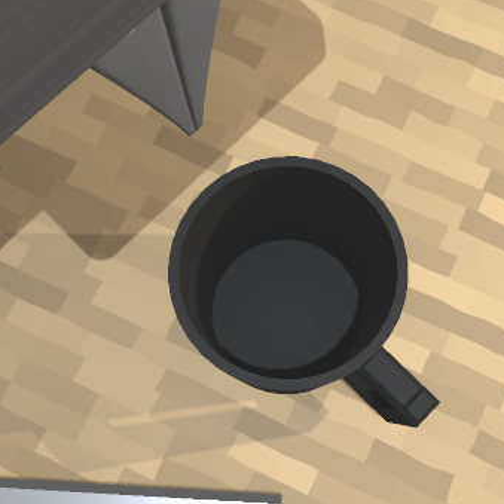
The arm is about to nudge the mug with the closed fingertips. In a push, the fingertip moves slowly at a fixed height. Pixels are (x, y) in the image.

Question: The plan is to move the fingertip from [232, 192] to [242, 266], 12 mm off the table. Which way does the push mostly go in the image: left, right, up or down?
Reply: down

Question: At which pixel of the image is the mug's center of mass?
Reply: [297, 308]

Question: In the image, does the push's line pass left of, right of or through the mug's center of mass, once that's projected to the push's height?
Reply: Left of it

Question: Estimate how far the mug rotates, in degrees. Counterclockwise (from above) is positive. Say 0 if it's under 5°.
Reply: 15
